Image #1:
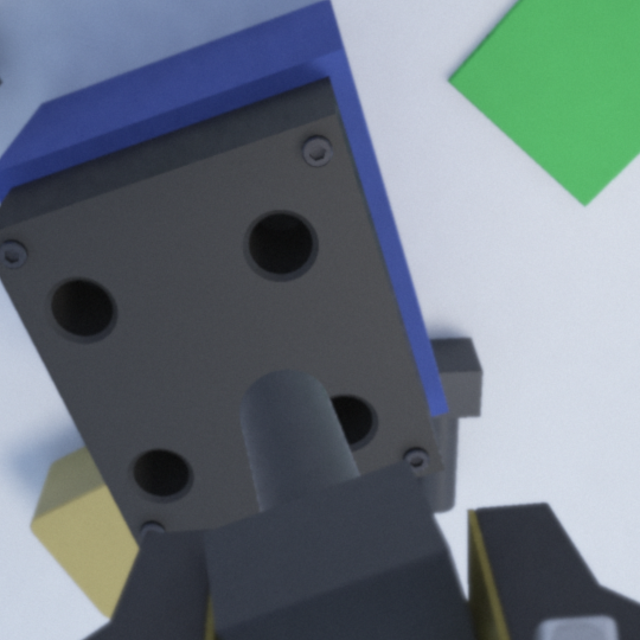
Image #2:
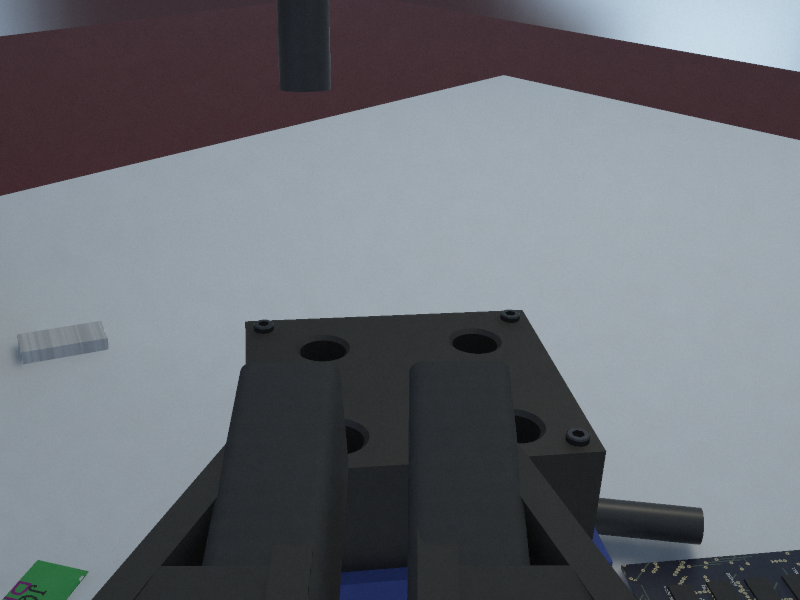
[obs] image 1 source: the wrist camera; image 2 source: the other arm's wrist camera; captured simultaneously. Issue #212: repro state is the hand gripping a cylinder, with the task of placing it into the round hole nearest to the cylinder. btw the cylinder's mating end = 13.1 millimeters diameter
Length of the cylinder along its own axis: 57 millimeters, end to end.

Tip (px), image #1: x=284, y=411
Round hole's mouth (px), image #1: x=280, y=246
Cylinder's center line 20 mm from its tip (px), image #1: x=307, y=483
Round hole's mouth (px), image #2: x=322, y=347
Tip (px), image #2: x=305, y=89
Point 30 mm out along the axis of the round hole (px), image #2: x=322, y=252
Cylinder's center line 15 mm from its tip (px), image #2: x=303, y=28
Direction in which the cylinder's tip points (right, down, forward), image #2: [0.00, 0.95, 0.31]
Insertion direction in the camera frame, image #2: [-0.03, 0.90, 0.44]
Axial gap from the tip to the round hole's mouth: 74.5 mm
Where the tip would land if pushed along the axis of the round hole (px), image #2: x=308, y=345
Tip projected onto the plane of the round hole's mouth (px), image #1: x=283, y=226
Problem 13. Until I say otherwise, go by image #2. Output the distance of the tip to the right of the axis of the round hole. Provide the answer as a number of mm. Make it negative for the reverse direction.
-4.1
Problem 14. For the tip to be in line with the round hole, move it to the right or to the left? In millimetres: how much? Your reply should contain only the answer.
4.1 mm right
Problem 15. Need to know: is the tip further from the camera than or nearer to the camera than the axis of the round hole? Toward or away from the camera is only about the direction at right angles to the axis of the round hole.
Further
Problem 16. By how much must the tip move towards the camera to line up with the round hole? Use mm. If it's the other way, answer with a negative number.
1.7
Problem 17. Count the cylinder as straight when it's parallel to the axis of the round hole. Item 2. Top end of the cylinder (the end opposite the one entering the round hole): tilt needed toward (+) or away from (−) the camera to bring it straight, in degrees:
8.4°
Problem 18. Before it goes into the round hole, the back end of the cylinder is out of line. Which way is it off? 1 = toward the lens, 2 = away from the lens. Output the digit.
2
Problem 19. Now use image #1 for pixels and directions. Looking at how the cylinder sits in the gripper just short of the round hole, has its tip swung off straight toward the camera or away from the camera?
Its tip has swung 3.1° away from the camera.
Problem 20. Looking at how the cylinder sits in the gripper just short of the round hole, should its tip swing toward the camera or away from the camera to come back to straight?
Its tip should swing 3.1° toward the camera.
